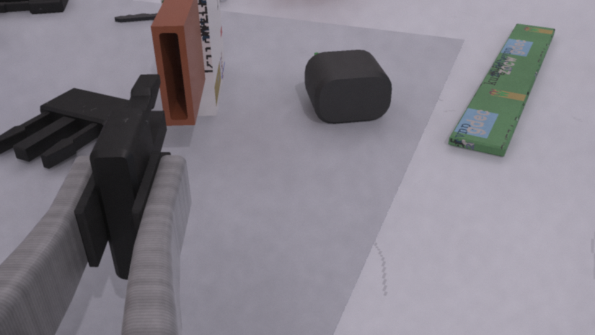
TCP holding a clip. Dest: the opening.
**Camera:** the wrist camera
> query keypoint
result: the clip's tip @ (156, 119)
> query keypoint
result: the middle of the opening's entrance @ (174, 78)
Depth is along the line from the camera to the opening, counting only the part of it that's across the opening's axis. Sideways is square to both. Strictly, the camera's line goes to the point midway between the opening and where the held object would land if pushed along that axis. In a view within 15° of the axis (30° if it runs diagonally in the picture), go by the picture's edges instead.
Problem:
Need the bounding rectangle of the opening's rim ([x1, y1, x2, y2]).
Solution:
[158, 32, 188, 120]
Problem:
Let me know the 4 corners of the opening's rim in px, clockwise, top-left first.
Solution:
(158, 33), (177, 32), (188, 119), (170, 120)
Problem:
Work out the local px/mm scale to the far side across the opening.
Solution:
3.1
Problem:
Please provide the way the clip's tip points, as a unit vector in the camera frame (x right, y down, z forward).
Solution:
[-0.05, -0.54, 0.84]
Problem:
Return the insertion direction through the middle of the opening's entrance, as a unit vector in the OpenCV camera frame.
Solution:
[-0.04, -0.53, 0.85]
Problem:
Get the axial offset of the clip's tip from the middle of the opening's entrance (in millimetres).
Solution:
29.5 mm
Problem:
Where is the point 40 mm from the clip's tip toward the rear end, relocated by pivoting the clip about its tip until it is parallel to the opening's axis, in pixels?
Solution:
(121, 218)
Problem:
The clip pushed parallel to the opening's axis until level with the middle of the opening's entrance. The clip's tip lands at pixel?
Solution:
(172, 72)
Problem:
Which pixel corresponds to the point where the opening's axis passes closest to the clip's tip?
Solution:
(157, 126)
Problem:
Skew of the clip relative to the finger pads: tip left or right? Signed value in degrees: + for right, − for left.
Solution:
-2
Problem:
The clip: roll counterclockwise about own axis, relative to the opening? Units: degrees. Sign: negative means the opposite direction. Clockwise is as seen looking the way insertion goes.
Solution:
0
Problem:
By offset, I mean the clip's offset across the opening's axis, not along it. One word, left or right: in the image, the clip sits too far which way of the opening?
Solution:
left
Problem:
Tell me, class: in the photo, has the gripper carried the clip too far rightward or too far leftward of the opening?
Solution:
It has carried it too far leftward.
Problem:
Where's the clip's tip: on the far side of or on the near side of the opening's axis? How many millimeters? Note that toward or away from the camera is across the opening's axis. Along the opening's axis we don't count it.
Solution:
near side, 1.7 mm
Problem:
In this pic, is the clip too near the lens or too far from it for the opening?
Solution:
Too near
